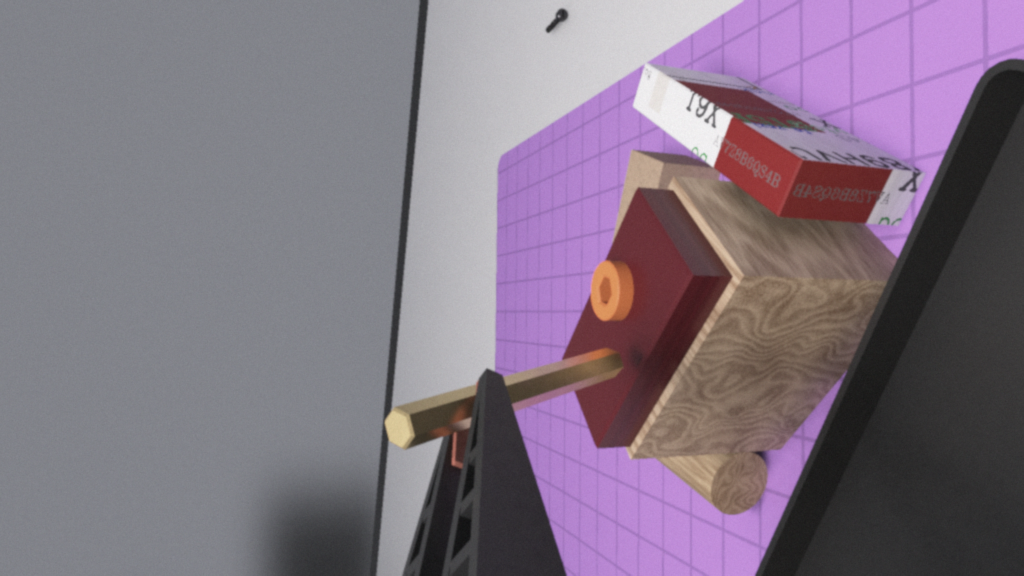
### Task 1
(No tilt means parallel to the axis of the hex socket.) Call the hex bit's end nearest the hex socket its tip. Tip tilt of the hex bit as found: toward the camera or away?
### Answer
As found, the tip is tilted 31.4° away from the camera.
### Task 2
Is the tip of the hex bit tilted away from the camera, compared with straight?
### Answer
Yes
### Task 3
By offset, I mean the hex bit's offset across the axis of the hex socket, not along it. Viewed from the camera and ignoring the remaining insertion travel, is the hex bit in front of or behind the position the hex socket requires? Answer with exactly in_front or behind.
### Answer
in_front
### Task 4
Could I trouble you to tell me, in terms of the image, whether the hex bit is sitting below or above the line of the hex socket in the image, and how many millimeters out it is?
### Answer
Below, 21.3 mm
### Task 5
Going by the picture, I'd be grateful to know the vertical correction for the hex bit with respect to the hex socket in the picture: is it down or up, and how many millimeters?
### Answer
Up, 21.3 mm
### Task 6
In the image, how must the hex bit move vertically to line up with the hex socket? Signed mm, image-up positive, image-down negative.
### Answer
+21.3 mm
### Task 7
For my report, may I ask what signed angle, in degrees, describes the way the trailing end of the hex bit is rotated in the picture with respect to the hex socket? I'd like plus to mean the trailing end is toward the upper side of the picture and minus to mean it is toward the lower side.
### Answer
-6.9°
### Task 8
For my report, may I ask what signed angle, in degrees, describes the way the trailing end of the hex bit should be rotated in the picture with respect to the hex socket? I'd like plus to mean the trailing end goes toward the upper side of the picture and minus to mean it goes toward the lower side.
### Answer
+6.9°
